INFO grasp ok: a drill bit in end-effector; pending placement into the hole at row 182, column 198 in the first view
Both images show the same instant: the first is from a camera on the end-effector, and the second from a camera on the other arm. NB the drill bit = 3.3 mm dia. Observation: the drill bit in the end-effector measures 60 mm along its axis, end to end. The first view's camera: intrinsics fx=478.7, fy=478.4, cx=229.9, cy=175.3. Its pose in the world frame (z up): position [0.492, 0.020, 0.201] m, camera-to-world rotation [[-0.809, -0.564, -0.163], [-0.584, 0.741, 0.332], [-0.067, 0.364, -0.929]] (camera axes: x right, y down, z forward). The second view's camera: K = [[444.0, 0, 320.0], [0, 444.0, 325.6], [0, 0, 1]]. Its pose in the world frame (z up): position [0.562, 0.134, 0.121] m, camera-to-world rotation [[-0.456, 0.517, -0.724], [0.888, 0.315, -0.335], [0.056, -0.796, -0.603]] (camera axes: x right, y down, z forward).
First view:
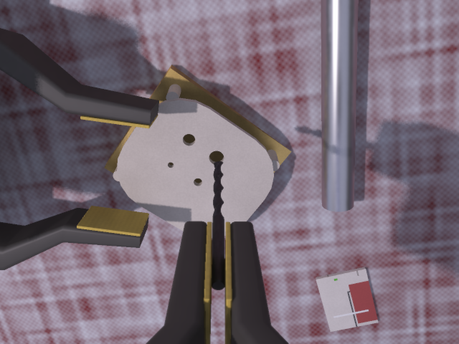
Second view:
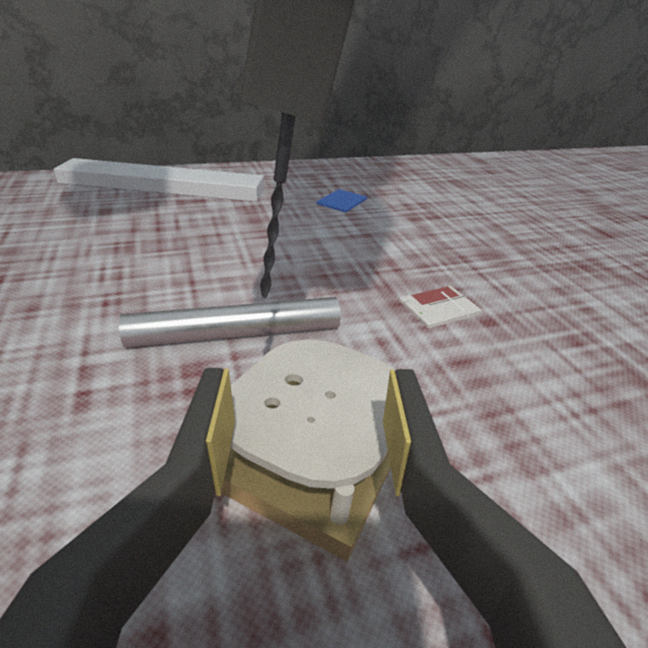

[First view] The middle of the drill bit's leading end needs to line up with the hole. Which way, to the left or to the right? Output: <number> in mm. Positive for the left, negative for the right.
7.2
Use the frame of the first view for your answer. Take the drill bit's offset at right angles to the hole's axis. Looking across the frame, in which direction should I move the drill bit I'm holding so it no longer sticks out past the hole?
To the left.
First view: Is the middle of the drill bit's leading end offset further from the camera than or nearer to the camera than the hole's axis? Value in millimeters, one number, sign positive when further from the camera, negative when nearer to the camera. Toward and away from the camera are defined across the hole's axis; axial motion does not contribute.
-22.4
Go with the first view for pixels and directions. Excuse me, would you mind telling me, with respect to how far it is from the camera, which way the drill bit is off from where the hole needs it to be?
Too near the camera
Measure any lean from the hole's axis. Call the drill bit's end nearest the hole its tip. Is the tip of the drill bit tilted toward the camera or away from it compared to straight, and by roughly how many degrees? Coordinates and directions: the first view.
Toward the camera, 5°
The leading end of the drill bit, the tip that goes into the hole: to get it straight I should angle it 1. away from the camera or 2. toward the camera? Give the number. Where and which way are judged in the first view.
1
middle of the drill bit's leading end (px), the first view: [218, 163]
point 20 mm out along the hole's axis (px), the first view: [195, 205]
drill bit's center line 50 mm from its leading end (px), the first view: [218, 258]
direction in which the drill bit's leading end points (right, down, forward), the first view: [-0.02, -0.50, 0.87]
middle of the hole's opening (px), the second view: [330, 394]
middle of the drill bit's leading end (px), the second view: [263, 295]
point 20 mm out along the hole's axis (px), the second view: [338, 343]
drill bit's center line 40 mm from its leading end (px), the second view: [283, 152]
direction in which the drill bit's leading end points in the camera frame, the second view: [-0.18, 0.84, 0.50]
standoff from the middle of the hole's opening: 30.8 mm
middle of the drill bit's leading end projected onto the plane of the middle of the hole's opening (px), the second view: [260, 378]
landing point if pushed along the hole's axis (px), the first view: [218, 132]
